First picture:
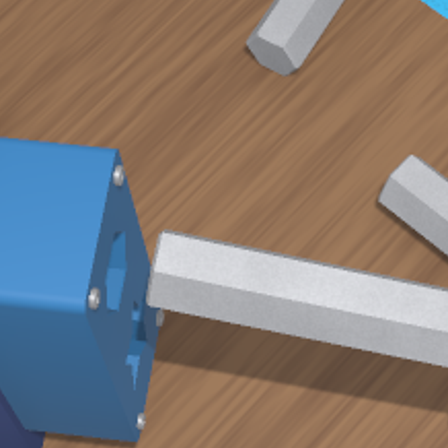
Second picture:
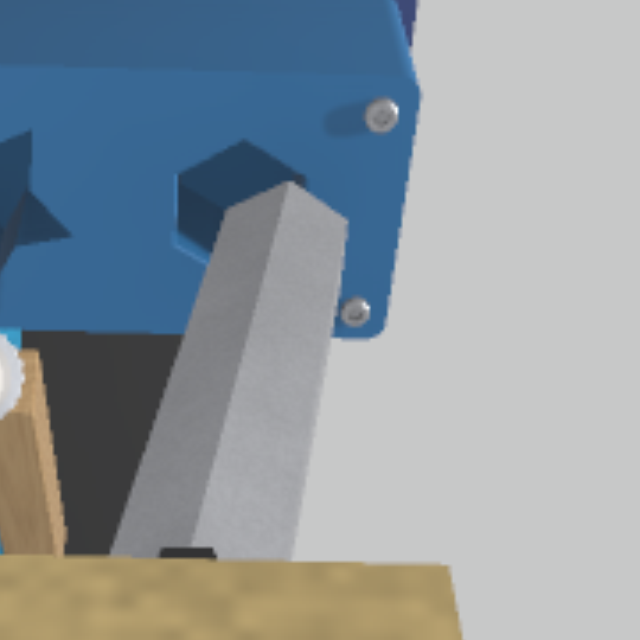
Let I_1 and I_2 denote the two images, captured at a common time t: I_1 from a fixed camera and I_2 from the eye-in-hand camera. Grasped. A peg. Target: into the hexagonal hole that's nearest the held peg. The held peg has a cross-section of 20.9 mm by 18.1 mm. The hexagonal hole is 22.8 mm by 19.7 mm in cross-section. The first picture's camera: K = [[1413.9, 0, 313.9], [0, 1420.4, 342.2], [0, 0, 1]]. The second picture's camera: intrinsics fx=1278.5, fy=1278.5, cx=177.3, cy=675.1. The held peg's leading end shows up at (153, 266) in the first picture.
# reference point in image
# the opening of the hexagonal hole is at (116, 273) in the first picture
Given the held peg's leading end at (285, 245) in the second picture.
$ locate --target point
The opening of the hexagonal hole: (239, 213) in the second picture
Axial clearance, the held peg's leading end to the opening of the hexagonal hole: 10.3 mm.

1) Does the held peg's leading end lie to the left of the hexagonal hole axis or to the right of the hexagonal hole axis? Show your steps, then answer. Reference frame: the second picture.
Leading end at (285, 245), hexagonal hole at (239, 213)
Gap along the axis ≈ 10.3 mm
Pushed straight in, it lands at (282, 212)
Its miss has a component of 43.4 px right
Scale that way ≈ 6.38 px/mm
Offset = 43.4 / 6.38 = 6.8 mm
=> Right
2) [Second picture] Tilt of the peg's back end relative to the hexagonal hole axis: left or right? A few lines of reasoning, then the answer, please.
Leading end at (285, 245)
50 mm back along its center line: (239, 427)
If it were straight, that would be at (299, 444)
The difference has a component of 60.0 px left
At about 8.05 px/mm, that's 60.0 / 8.05 = 7.5 mm
Its back end leans asin(7.5 / 50) = 9° that way, so its leading end points right
=> Left
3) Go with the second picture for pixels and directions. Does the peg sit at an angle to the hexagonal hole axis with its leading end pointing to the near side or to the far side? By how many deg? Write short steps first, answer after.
Leading end at (285, 245)
50 mm back along its center line: (239, 427)
If it were straight, that would be at (299, 444)
The difference has a component of 17.6 px to the near side
At about 6.59 px/mm, that's 17.6 / 6.59 = 2.7 mm
Its back end leans asin(2.7 / 50) = 3° that way, so its leading end points to the far side
=> 3° to the far side
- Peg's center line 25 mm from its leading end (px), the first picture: (253, 287)
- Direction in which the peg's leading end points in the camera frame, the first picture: [-0.98, -0.20, -0.07]
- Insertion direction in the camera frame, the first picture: [-0.99, -0.11, 0.06]
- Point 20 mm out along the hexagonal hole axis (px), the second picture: (240, 278)
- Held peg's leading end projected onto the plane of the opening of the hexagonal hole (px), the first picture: (112, 261)
